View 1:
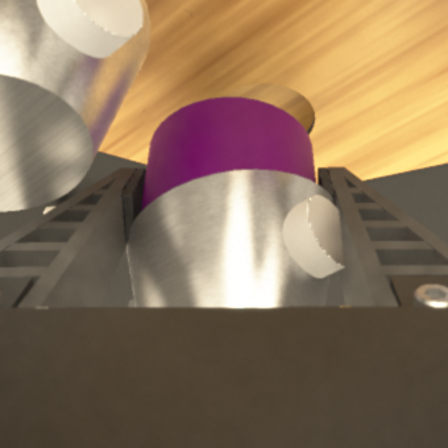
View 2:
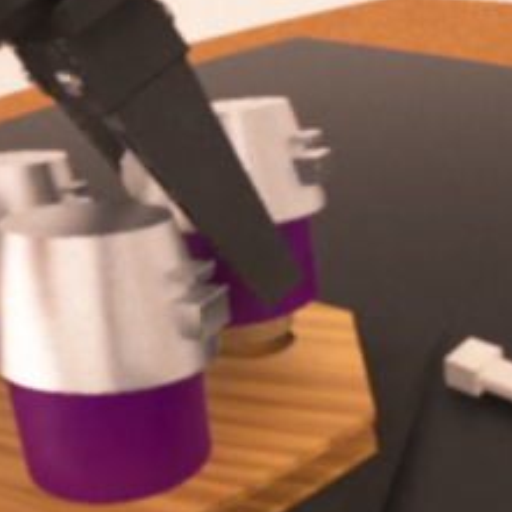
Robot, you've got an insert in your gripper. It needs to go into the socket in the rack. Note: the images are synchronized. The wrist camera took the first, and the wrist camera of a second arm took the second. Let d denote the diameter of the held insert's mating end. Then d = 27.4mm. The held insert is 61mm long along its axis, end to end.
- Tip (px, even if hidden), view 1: (231, 134)
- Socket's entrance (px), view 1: (263, 120)
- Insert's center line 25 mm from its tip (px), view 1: (230, 209)
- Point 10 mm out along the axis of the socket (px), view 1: (263, 148)
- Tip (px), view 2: (247, 327)
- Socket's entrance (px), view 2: (247, 340)
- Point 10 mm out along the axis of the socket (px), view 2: (244, 308)
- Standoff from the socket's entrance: 8 mm
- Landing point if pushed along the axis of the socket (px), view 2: (249, 352)
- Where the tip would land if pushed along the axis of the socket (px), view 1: (232, 113)

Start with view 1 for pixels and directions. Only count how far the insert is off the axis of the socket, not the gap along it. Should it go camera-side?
No.

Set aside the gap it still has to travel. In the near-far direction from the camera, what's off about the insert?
It's too near the camera.

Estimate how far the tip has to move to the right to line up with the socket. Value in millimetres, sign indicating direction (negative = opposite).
9

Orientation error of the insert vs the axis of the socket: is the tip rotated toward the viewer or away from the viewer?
Away

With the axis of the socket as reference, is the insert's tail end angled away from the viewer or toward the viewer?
Toward

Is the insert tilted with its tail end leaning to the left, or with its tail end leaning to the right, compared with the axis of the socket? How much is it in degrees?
Right, 1.0 deg
